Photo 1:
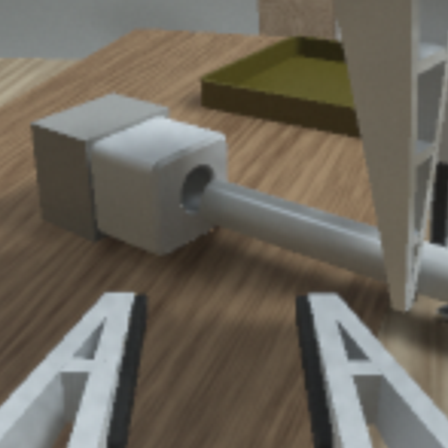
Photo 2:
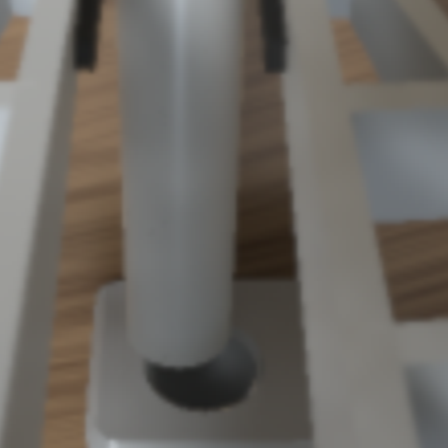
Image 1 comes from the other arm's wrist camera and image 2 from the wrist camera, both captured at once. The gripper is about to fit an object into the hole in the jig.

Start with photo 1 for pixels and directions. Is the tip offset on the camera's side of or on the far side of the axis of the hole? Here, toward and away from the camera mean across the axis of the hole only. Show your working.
Photo 1: tip at (214, 200), hole at (198, 189)
Photo 2: tip at (178, 328), hole at (204, 365)
Let g be the gap along the axis, d the offset away from photo 1's camera, and s the offset downward in photo 1
s ≈ 2.0 mm
In photo 1 it looks 6.4 mm out along the axis: 0.79 g + 0.61 d = 6.4
In photo 2 it looks -4.0 mm across the axis (right is positive): -0.87 d + 0.5 s = -4.0
Solving: g = 3.7 mm, d = 5.7 mm
=> Far side

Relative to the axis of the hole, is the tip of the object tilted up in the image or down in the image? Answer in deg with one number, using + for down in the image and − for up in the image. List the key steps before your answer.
Tip at (214, 200)
50 mm back along its center line: (335, 240)
If it were straight, that would be at (335, 240)
The difference has a component of 0.0 px down in the image
At about 3.17 px/mm, that's 0.0 / 3.17 = 0.0 mm
Its rear end leans asin(0.0 / 50) = 0° that way
=> 0

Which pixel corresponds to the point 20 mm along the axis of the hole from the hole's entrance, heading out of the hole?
(244, 204)

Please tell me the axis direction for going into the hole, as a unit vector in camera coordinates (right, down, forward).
[-0.78, -0.19, 0.60]

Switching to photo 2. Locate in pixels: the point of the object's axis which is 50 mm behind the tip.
(180, 94)

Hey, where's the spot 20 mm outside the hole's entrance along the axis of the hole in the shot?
(206, 287)

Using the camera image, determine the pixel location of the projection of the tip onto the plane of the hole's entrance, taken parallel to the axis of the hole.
(178, 341)

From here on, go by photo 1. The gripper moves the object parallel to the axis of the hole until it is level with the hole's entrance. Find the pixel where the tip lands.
(206, 198)

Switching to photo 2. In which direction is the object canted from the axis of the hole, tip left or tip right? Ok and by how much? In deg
0°
